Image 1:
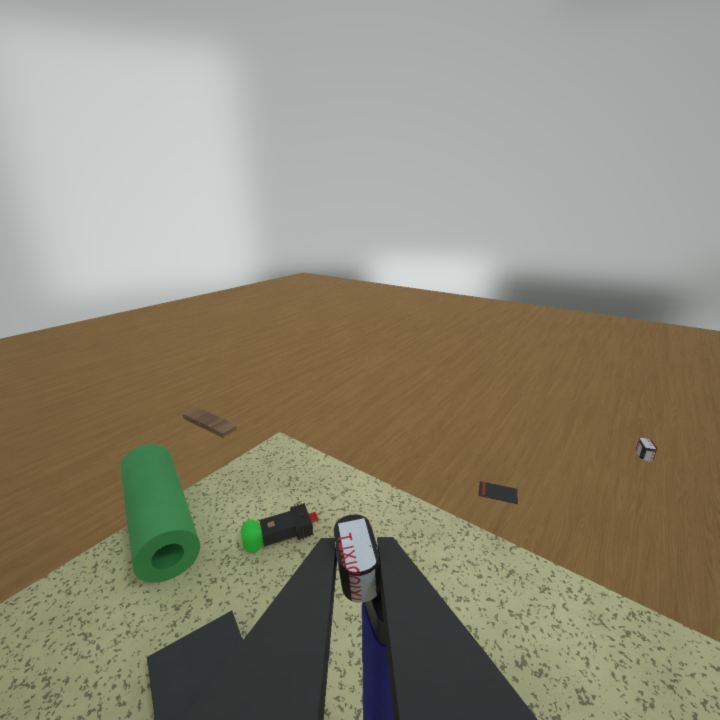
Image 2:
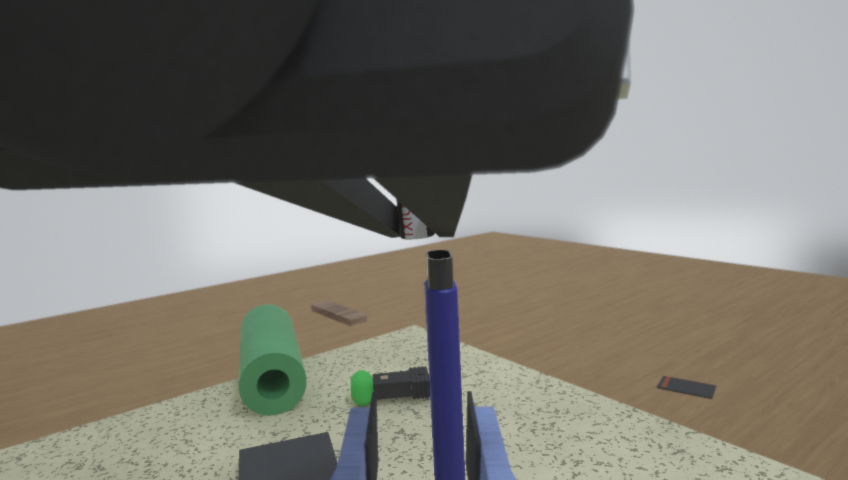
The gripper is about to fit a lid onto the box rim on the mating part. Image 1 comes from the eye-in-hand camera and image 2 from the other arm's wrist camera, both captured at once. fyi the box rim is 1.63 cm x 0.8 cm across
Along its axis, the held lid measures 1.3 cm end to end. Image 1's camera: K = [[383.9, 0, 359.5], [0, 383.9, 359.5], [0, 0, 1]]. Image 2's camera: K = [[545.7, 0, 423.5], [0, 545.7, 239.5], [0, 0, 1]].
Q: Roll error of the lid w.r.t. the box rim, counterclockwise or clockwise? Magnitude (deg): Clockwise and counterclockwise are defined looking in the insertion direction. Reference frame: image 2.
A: 7 degrees clockwise
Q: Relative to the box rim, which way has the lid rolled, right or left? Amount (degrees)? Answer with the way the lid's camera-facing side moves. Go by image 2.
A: 7 degrees left
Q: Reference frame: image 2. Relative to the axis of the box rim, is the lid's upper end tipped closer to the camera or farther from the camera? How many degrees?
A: 0 degrees
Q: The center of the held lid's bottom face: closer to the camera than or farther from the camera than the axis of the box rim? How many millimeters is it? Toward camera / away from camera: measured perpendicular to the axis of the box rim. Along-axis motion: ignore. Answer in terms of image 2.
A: 5.3 mm farther
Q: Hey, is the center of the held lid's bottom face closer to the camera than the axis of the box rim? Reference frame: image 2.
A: No
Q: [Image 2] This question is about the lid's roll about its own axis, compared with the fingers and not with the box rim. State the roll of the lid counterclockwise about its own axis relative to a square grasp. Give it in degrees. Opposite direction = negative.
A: 11
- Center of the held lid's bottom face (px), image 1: [358, 571]
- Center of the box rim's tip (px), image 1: [383, 595]
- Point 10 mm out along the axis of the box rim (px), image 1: [383, 572]
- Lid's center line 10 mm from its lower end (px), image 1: [356, 547]
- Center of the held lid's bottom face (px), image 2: [418, 234]
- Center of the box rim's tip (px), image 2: [438, 254]
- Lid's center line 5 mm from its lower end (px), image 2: [417, 219]
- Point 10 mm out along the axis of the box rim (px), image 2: [437, 223]
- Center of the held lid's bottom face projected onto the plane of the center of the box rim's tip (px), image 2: [419, 252]
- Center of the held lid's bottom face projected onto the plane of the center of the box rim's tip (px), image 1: [358, 585]
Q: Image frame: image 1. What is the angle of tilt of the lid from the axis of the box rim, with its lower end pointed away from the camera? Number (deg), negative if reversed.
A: 1
